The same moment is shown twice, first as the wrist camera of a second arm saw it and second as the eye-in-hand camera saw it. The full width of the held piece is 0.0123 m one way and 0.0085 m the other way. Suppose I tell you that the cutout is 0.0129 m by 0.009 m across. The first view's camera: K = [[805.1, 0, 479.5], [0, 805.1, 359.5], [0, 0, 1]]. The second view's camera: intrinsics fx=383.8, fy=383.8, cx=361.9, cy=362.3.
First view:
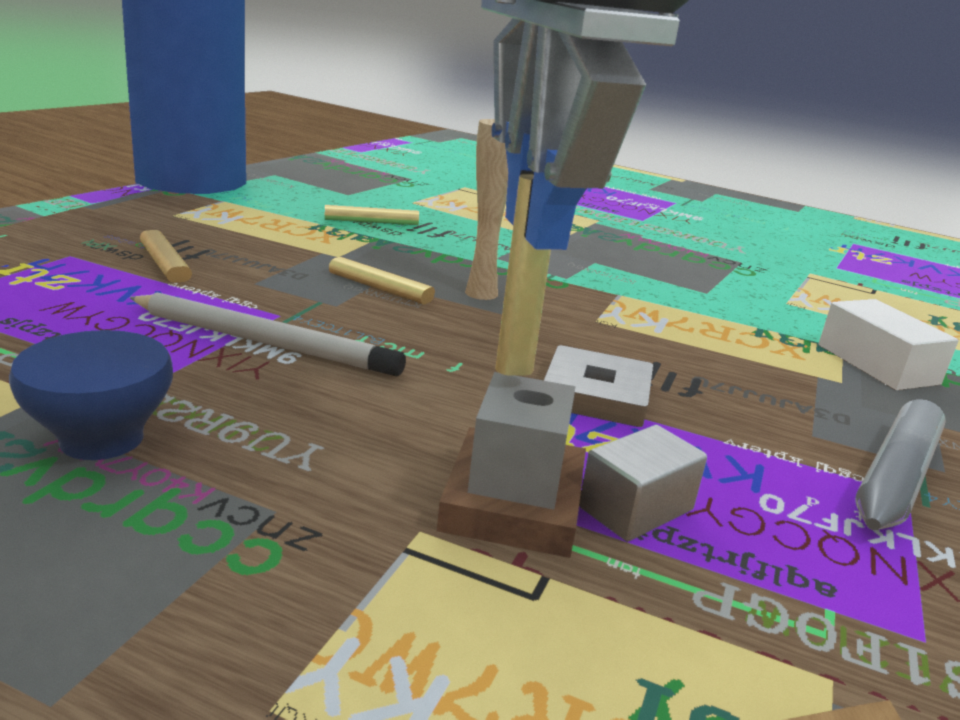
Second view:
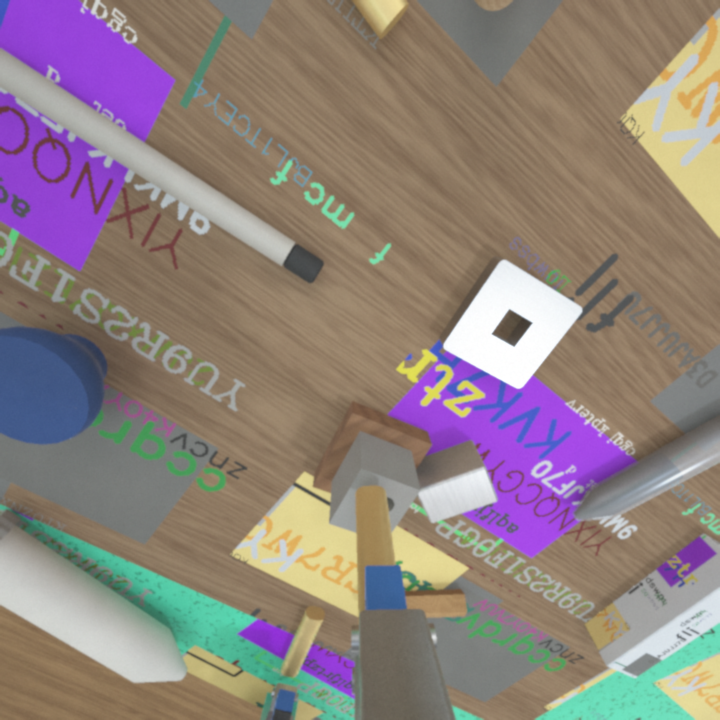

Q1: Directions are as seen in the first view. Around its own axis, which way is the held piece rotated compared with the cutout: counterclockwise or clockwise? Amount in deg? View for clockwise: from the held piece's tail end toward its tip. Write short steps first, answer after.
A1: Across its tip, its midline runs from (496, 370) to (532, 369)
Matched to the cutout, that would run from (495, 366) to (533, 373)
So it's rolled about 25° counterclockwise
Answer: Counterclockwise, 25°

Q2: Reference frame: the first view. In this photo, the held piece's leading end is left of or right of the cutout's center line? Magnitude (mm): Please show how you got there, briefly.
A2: Tip at (514, 369), cutout at (533, 397)
Gap along the axis ≈ 5.1 mm
Pushed straight in, it lands at (512, 383)
Its miss has a component of 22.8 px left
Scale that way ≈ 3.14 px/mm
Offset = 22.8 / 3.14 = 7.3 mm
Answer: Left, 7.3 mm

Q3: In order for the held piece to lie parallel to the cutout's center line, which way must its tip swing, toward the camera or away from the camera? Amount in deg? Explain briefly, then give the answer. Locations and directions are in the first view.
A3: Tip at (514, 369)
30 mm back along its center line: (526, 281)
If it were straight, that would be at (526, 282)
The difference has a component of 0.9 px away from the camera
At about 1.11 px/mm, that's 0.9 / 1.11 = 0.8 mm
Its tail end leans asin(0.8 / 30) = 2° that way, so its tip points toward the camera
Answer: Away, 2°

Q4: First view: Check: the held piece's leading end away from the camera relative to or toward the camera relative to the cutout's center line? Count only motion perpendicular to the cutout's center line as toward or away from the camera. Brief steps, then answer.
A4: The first view: tip at (514, 369), cutout at (533, 397)
The second view: tip at (370, 494), cutout at (379, 503)
Let g be the gap along the axis, d the offset away from the first view's camera, and s the offset to the right in the first view
s ≈ -7.3 mm
In the first view it looks 7.9 mm out along the axis: 0.89 g + 0.47 d + 0.01 s = 7.9
In the second view it looks -3.7 mm out along the axis: 0.69 g - 0.65 d + 0.32 s = -3.7
Solving: g = 5.0 mm, d = 7.4 mm
Answer: Away
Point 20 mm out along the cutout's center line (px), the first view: (542, 340)
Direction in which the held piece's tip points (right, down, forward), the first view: [-0.11, 0.91, 0.41]
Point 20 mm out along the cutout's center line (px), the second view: (383, 543)
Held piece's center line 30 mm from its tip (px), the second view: (375, 558)
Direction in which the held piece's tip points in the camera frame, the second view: [-0.04, -0.38, 0.93]
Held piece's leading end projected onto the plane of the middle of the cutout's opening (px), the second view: (370, 485)

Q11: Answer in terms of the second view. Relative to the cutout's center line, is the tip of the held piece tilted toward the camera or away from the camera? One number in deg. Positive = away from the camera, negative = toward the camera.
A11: 1
